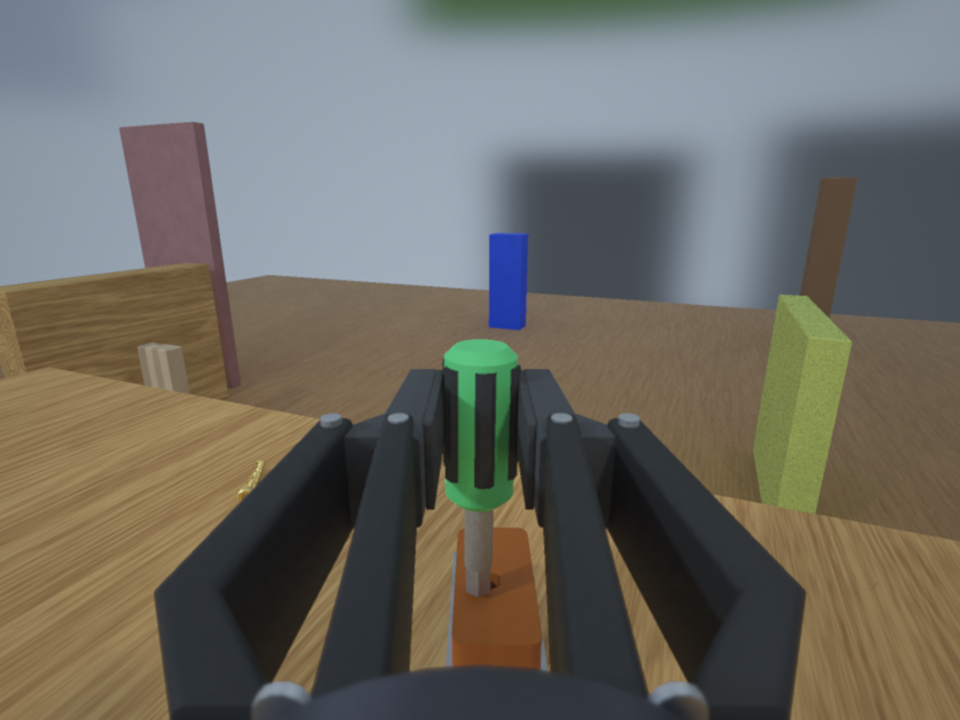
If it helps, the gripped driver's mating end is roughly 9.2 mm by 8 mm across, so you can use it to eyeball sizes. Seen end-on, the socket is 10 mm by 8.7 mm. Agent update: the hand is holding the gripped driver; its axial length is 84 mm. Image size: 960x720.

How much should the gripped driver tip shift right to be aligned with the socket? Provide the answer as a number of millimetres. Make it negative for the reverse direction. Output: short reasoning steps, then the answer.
Bottom at (478, 588), socket at (487, 580)
Gap along the axis ≈ 1.7 mm
Pushed straight in, it lands at (478, 592)
Its miss has a component of 9.3 px left
Scale that way ≈ 2.94 px/mm
Offset = 9.3 / 2.94 = 3.2 mm
So: 3.2

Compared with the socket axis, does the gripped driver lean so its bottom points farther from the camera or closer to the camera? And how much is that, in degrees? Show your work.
If it were straight, the gripped driver would be seen about 49° from end-on
It's seen about 51° from end-on
Its tail end leans 51 - 49 = 2° farther from the camera, so its bottom points closer to the camera
So: 2 deg closer

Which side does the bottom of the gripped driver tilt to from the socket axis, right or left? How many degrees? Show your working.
Bottom at (478, 588)
50 mm back along its center line: (479, 451)
If it were straight, that would be at (478, 453)
The difference has a component of 1.8 px right
At about 3.26 px/mm, that's 1.8 / 3.26 = 0.6 mm
Its tail end leans asin(0.6 / 50) = 1° that way, so its bottom points left
So: 1 deg left

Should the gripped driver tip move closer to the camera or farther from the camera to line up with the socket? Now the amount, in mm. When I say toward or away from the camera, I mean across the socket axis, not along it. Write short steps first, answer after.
Bottom at (478, 588), socket at (487, 580)
Gap along the axis ≈ 1.7 mm
Pushed straight in, it lands at (478, 592)
Its miss has a component of 12.3 px closer to the camera
Scale that way ≈ 2.08 px/mm
Offset = 12.3 / 2.08 = 5.9 mm
So: 5.9 mm farther
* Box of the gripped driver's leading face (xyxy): [467, 581, 488, 596]
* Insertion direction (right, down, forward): [0.00, 0.96, 0.29]
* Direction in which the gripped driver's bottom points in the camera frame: [-0.01, 0.96, 0.28]
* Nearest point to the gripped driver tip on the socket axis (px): (487, 576)
